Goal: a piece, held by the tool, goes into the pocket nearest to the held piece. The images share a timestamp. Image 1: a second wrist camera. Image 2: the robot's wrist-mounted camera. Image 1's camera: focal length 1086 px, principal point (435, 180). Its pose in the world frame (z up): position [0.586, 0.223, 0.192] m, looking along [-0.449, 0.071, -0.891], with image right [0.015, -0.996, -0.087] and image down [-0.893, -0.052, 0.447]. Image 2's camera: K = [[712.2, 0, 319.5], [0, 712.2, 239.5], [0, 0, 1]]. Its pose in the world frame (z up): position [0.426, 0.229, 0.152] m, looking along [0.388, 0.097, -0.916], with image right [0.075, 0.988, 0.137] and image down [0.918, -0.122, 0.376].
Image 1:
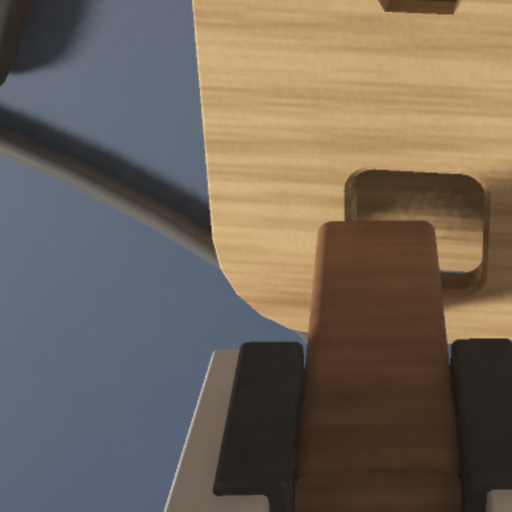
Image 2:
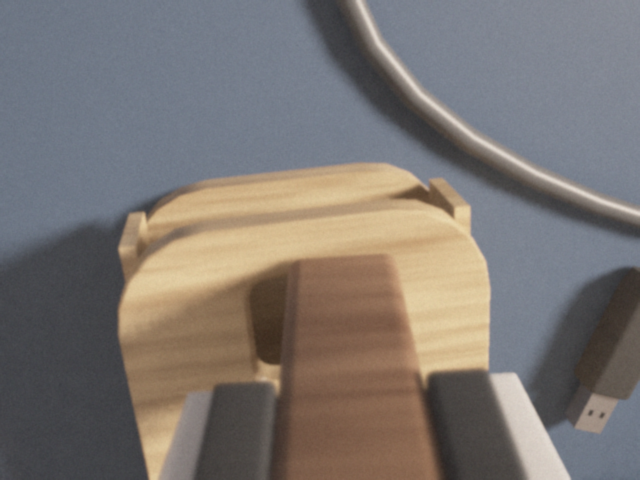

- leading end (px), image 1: (376, 271)
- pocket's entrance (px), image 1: (416, 233)
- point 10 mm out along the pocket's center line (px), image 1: (410, 264)
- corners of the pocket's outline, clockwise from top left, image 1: (349, 170), (485, 178), (480, 294), (351, 286)
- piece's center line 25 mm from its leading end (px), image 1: (377, 356)
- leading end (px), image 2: (345, 303)
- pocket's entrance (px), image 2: (311, 329)
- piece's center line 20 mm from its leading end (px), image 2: (349, 363)
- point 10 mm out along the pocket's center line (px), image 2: (318, 356)
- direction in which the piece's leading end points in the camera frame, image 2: [0.00, -0.40, 0.92]
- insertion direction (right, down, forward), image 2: [-0.14, -0.38, 0.92]
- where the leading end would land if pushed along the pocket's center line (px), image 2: (342, 296)
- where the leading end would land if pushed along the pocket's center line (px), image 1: (379, 262)
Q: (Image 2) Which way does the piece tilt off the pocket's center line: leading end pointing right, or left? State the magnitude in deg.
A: 8° right
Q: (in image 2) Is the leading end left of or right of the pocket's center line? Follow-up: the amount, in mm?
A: 7.5 mm right
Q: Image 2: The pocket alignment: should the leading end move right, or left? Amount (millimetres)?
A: 7.5 mm left
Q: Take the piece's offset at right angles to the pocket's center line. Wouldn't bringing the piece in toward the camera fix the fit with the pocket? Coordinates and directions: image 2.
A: No
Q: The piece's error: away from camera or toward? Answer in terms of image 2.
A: Toward the camera.
